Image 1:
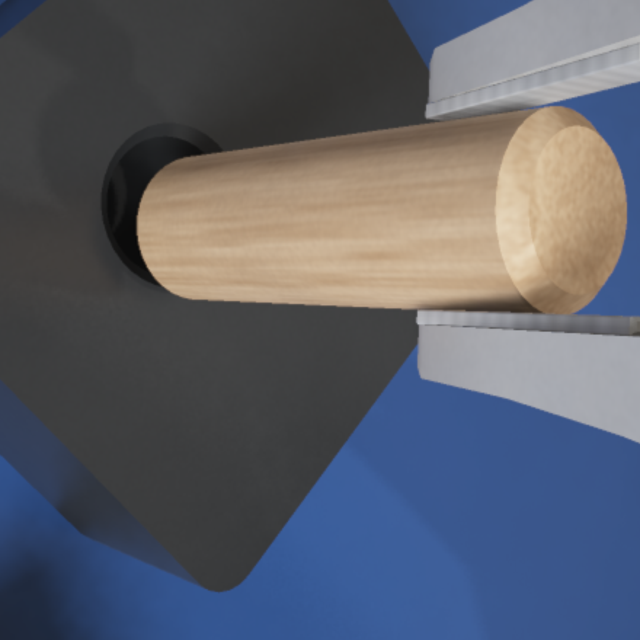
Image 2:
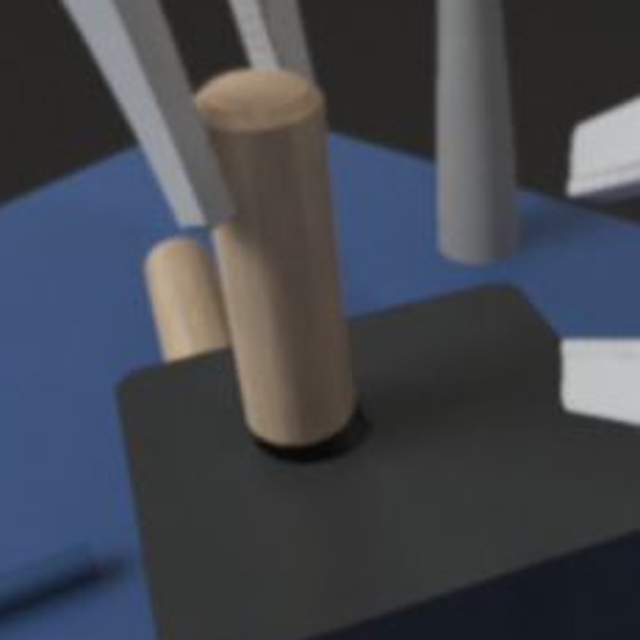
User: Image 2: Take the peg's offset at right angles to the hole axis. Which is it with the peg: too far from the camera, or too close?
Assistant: Too close to the camera, 2.7 mm.
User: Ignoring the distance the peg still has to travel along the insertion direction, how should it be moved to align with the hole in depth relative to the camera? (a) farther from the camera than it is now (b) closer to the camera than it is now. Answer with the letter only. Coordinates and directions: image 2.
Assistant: a
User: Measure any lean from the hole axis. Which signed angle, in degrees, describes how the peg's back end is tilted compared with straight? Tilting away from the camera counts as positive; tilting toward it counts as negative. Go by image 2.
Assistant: -2°
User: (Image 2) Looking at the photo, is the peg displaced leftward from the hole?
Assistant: Yes
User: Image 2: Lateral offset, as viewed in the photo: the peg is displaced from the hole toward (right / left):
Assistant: Left
